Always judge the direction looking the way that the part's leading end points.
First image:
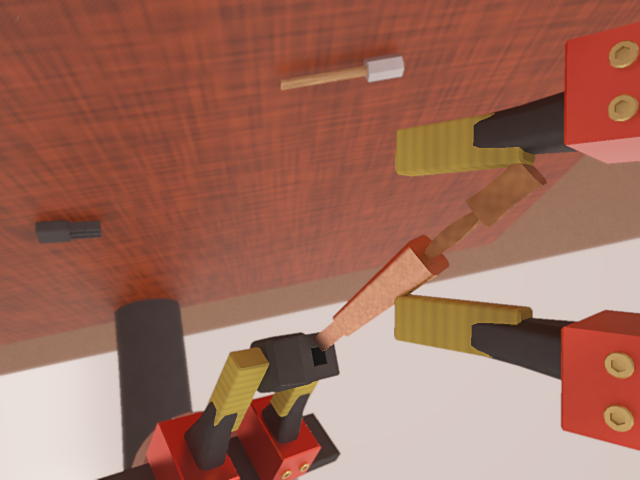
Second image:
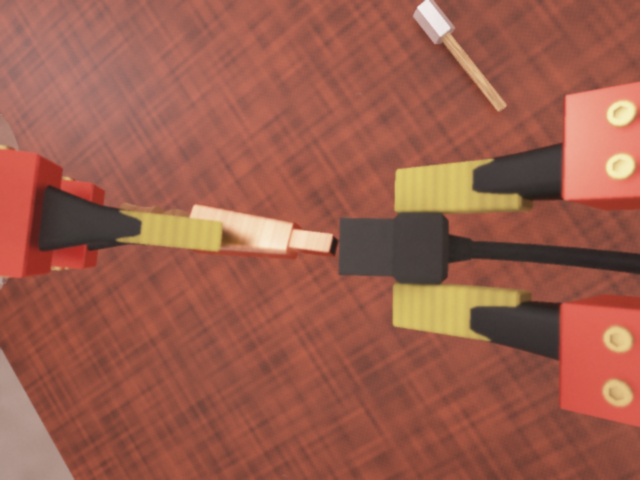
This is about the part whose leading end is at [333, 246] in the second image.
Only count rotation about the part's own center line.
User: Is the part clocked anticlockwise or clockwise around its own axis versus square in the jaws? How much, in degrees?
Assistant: Anticlockwise, 12.9°
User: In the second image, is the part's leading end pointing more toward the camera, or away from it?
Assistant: Toward
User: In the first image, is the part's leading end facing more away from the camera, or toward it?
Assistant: Away
